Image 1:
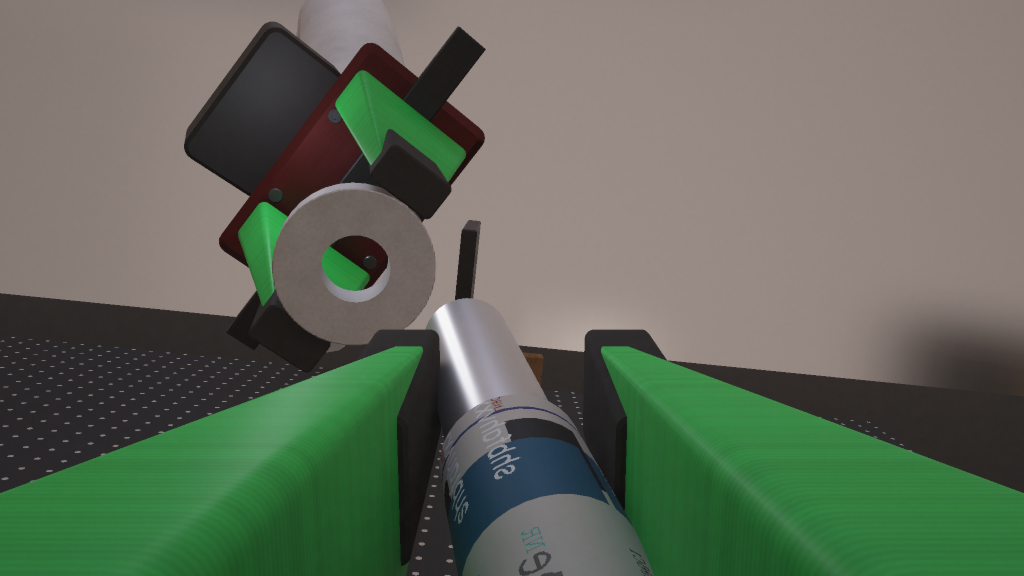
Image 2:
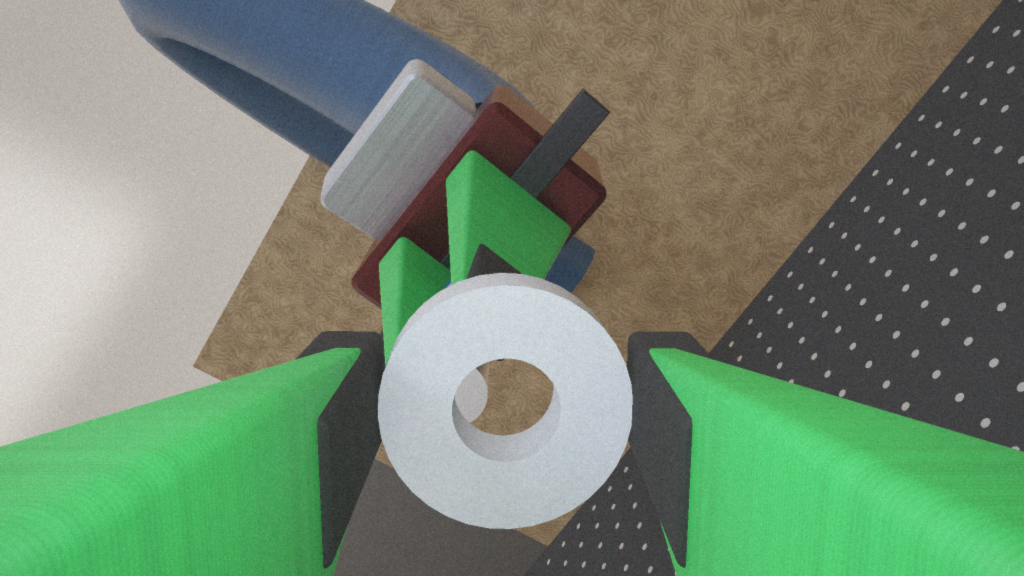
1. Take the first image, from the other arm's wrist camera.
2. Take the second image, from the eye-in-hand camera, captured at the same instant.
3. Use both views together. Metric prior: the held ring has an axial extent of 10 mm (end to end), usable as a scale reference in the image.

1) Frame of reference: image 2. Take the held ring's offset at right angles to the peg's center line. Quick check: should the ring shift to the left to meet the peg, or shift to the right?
It should shift to the left.
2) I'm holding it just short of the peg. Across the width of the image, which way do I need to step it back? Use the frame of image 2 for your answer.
To the left.
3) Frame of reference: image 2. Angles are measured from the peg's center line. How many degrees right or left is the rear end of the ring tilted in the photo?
2° right.
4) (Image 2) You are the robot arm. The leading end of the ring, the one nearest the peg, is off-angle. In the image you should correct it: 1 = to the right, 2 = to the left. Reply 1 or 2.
1
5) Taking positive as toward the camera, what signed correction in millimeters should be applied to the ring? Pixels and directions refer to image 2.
-17.5 mm
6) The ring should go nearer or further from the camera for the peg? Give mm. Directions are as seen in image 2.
Further, 17.5 mm.
